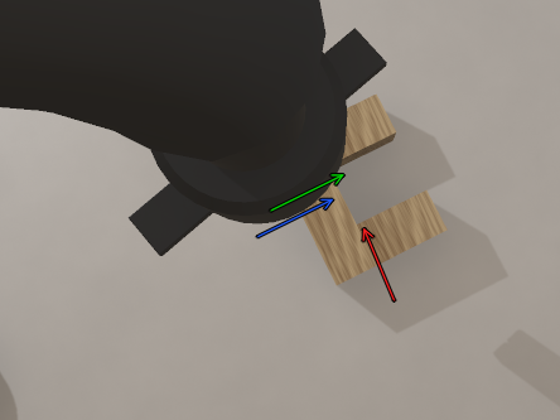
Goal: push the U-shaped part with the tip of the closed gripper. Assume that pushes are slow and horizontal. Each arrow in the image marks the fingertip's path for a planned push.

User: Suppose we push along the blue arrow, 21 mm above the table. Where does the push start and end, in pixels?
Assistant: From (257, 236) to (332, 199)

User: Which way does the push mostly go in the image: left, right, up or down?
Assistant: right

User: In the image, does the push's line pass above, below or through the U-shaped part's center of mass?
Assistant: Through it

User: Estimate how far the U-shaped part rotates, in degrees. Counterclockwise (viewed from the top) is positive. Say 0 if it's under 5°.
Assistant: 0
